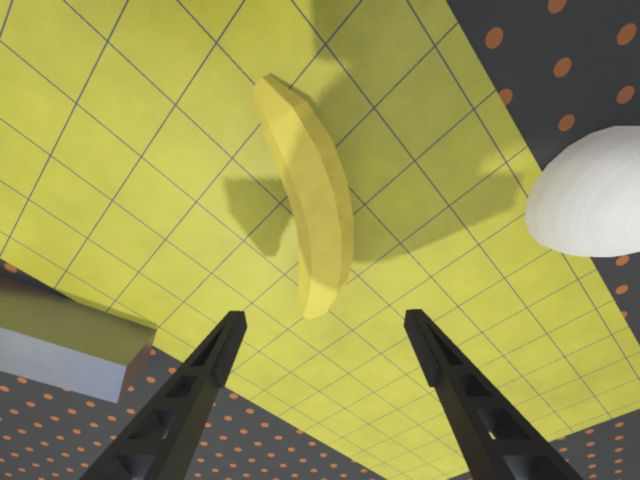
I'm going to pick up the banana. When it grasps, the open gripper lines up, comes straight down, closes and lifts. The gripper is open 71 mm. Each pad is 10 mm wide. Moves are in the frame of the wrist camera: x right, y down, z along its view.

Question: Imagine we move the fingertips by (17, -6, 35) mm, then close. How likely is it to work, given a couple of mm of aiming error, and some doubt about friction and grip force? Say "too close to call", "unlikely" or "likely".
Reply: too close to call

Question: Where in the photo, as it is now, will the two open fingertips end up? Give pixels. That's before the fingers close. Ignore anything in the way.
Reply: (292, 288) and (411, 287)

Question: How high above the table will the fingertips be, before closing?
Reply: 12 mm

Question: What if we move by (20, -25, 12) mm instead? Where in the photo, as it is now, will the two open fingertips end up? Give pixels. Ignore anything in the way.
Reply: (292, 261) and (435, 260)

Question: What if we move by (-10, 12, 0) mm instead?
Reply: (224, 346) and (381, 345)
